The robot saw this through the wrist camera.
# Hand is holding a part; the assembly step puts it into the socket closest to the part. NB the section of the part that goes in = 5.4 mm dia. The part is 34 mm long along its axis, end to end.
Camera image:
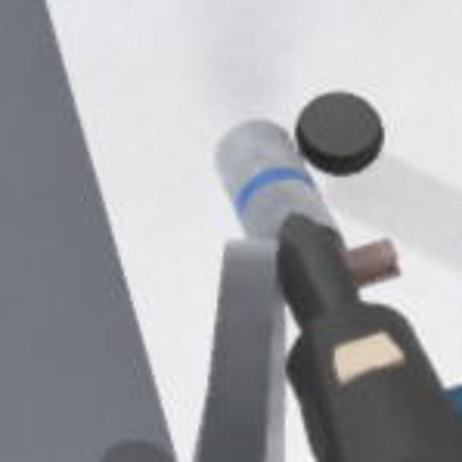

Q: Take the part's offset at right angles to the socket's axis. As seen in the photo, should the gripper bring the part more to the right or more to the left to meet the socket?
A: It should bring it more to the right.
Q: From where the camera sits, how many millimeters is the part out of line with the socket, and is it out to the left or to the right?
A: 5.6 mm, to the left
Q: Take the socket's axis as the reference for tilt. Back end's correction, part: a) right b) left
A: b
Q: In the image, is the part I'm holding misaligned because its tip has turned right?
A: No
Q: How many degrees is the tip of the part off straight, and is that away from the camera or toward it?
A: 11°, toward the camera
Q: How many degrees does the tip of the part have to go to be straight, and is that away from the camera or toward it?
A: 11°, away from the camera
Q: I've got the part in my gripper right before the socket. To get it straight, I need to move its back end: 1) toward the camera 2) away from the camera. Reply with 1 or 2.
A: 1
